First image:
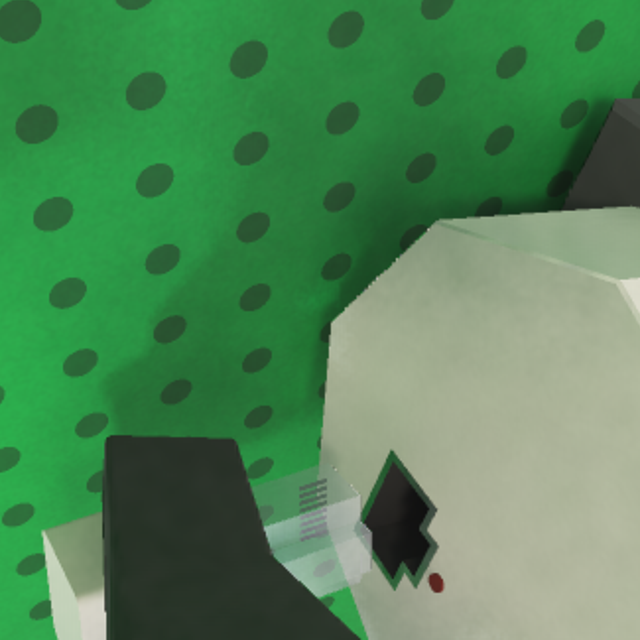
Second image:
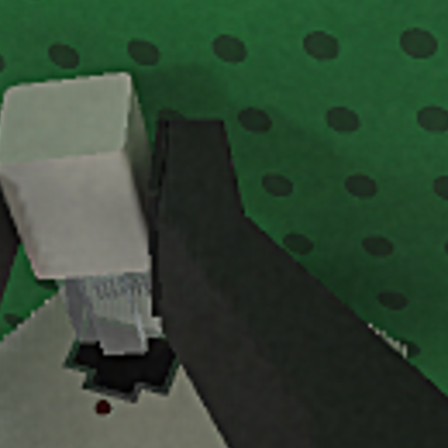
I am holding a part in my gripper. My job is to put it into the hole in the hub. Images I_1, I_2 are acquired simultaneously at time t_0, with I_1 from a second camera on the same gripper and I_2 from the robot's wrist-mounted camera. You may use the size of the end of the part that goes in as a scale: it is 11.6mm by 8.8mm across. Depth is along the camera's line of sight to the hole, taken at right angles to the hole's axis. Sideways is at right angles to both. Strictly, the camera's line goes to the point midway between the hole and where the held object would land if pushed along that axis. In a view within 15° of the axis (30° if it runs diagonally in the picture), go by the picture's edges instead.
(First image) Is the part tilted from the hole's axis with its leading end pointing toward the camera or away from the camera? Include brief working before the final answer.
If it were straight, the part would be seen about 56° from end-on
It's seen about 66° from end-on
Its tail end leans 66 - 56 = 10° away from the camera, so its leading end points toward the camera
So: toward
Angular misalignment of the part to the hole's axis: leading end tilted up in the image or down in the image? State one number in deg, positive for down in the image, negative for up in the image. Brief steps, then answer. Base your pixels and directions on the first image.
Leading end at (345, 521)
30 mm back along its center line: (94, 607)
If it were straight, that would be at (101, 576)
The difference has a component of 29.0 px down in the image
At about 10.6 px/mm, that's 29.0 / 10.6 = 2.7 mm
Its tail end leans asin(2.7 / 30) = 5° that way, so its leading end points up in the image
So: -5
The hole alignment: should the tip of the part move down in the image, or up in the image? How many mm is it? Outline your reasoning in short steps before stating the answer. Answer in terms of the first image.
Leading end at (345, 521), hole at (393, 520)
Gap along the axis ≈ 5.9 mm
Pushed straight in, it lands at (387, 511)
Its miss has a component of 9.5 px up in the image
Scale that way ≈ 9.34 px/mm
Offset = 9.5 / 9.34 = 1.0 mm
So: down, 1.0 mm
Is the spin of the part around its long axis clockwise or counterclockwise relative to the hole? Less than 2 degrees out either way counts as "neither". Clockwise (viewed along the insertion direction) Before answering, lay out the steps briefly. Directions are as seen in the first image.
Across its leading end, its midline runs from (345, 477) to (346, 563)
Matched to the hole, that would run from (353, 488) to (338, 552)
So it's rolled about 17° counterclockwise
So: counterclockwise
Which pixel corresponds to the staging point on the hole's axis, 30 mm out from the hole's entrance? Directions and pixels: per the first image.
(159, 574)
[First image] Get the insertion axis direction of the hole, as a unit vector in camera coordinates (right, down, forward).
[0.89, -0.03, 0.45]
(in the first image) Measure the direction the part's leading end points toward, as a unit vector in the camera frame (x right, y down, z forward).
[0.93, -0.18, 0.33]
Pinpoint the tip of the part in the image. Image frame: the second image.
(128, 319)
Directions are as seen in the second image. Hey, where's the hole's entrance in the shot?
(126, 353)
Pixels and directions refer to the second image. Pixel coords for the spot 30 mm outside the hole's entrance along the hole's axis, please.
(116, 197)
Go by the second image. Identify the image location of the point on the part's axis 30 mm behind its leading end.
(69, 139)
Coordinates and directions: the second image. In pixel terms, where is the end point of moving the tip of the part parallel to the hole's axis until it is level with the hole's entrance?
(129, 346)
